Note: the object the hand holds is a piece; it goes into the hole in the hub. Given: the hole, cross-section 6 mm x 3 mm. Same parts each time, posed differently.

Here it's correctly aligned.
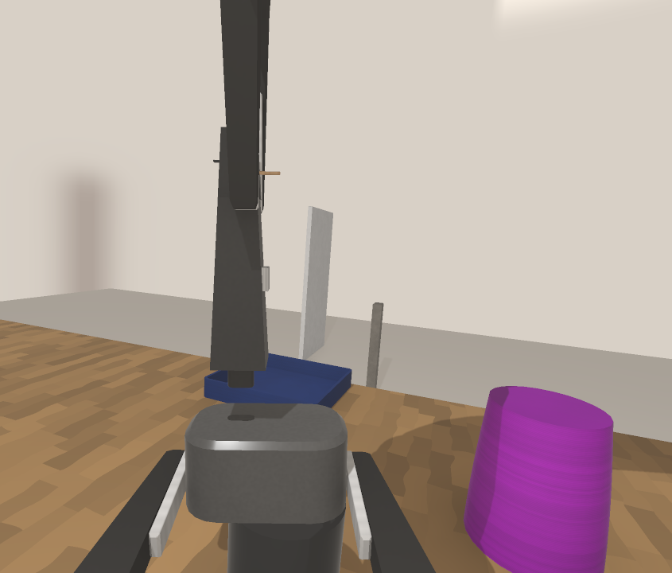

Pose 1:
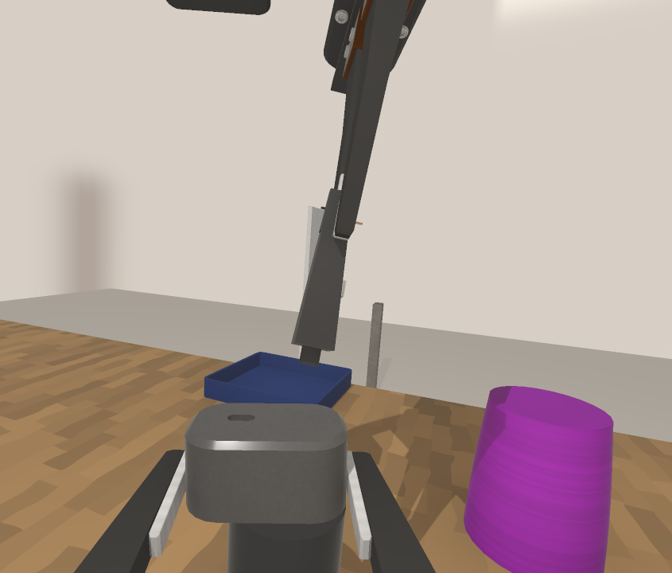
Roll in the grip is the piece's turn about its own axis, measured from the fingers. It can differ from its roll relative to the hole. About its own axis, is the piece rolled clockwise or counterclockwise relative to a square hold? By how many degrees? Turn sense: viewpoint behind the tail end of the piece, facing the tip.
0°

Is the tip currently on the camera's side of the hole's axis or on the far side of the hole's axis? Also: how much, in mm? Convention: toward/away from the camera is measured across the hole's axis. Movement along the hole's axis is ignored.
26.2 mm to the far side

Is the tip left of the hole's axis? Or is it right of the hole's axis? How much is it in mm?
16.3 mm right

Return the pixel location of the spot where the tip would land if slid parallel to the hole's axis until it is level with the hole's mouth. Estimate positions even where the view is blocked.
(308, 376)

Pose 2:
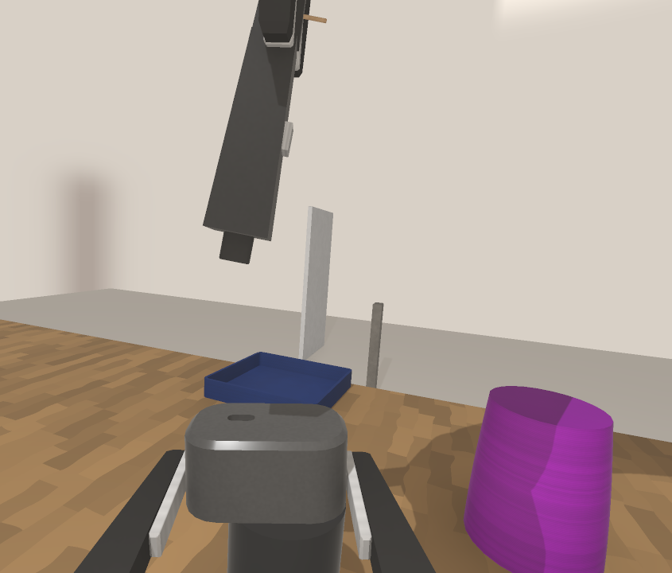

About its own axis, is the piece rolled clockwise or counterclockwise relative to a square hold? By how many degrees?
6° counterclockwise

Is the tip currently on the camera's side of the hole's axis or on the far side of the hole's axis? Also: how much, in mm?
9.7 mm to the camera's side

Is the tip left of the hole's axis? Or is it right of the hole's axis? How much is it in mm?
1.2 mm left

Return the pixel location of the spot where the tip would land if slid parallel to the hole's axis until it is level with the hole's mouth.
(235, 440)

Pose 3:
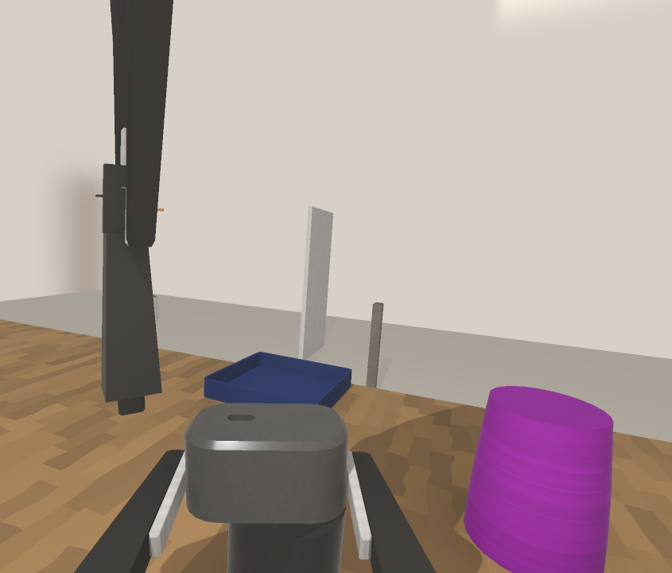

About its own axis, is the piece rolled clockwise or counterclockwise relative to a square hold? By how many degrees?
0°

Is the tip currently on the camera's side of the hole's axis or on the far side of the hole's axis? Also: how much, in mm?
8.5 mm to the far side

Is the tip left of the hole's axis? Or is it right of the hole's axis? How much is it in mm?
23.0 mm left

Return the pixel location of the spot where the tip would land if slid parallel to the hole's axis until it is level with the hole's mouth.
(131, 412)

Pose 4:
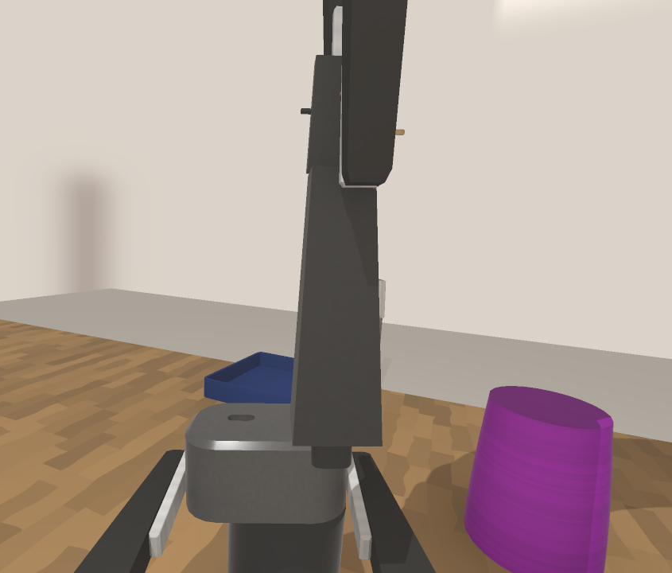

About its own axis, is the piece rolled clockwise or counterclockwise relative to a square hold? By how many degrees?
0°

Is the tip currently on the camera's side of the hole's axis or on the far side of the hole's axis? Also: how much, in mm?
31.6 mm to the camera's side

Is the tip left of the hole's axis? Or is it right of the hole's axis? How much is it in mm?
15.0 mm right

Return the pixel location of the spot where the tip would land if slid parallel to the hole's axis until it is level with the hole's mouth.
(329, 517)

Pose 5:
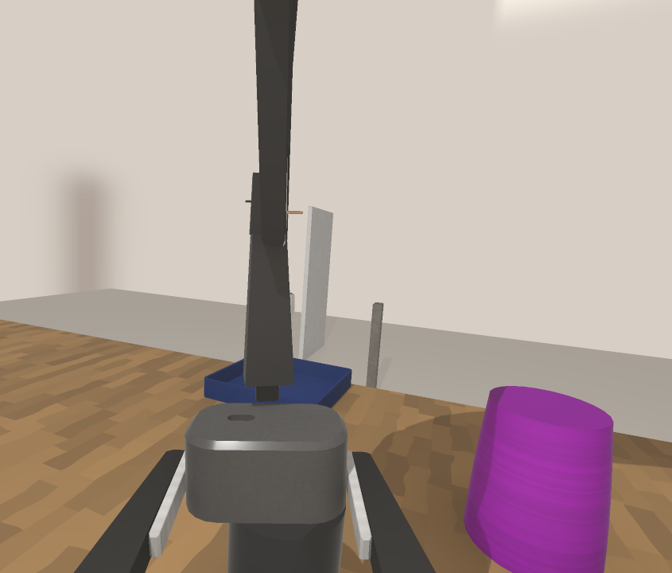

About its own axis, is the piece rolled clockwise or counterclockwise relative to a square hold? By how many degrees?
11° counterclockwise

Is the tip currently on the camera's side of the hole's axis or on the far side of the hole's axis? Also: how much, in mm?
9.0 mm to the far side

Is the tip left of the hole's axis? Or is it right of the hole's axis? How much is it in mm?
6.0 mm right

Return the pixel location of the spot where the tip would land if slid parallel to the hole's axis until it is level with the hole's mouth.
(267, 400)

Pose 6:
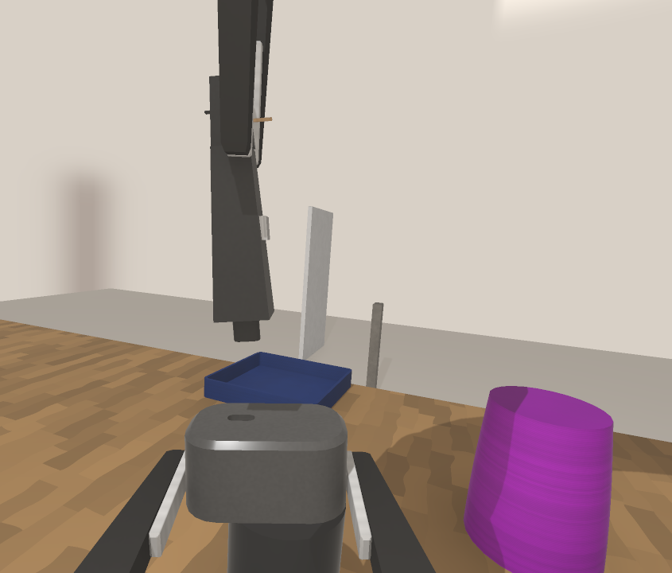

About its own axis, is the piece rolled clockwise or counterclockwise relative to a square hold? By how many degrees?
0°

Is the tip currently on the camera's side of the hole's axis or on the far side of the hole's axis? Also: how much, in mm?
0.2 mm to the camera's side

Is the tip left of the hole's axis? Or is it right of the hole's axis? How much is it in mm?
1.4 mm right

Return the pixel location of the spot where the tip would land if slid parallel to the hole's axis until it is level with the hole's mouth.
(247, 417)

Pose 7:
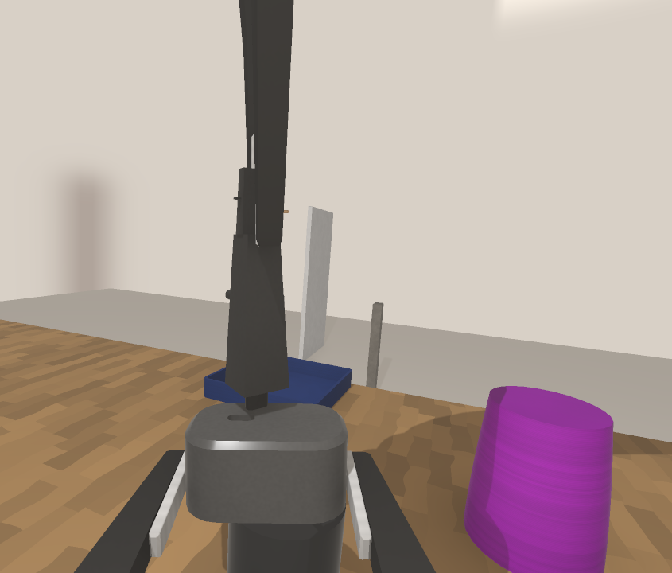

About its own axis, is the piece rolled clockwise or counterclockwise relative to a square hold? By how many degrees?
21° counterclockwise

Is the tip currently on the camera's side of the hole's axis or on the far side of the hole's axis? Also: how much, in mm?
5.1 mm to the far side

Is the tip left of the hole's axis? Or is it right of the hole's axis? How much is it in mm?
3.4 mm right

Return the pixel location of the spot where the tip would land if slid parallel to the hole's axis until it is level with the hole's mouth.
(256, 407)
